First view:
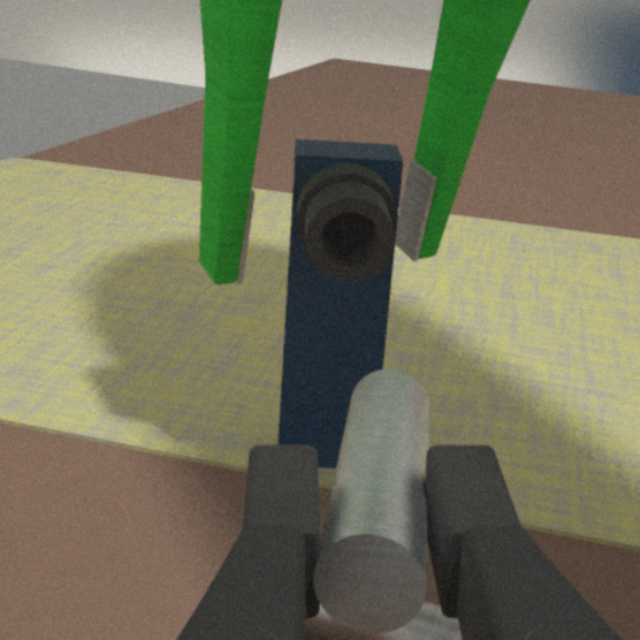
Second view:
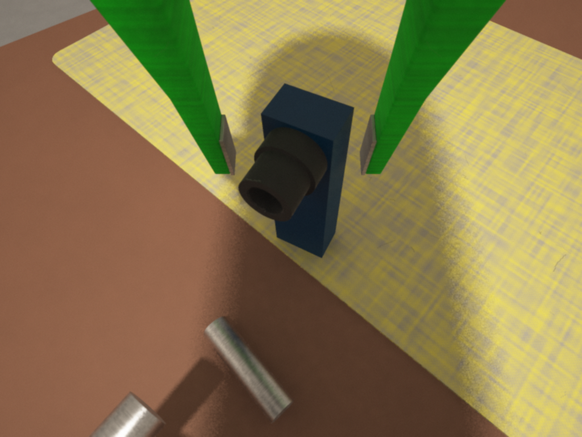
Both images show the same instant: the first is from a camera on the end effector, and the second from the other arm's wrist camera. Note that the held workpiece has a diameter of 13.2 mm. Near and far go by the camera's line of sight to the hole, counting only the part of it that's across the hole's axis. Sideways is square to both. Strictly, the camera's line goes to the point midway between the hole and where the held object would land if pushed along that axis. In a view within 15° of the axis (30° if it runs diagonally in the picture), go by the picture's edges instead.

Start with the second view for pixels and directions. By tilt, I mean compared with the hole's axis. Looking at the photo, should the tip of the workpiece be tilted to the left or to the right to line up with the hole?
To the left.

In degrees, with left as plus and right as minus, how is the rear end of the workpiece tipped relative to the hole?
+10°

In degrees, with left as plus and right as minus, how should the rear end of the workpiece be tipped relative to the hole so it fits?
-10°

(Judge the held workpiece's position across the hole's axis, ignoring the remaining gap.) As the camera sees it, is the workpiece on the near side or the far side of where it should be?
the far side

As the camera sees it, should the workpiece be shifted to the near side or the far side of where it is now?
the near side

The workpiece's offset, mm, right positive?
4.5 mm

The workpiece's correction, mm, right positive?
-4.5 mm

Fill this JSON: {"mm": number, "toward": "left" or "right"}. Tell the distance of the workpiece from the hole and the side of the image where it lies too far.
{"mm": 4.5, "toward": "right"}
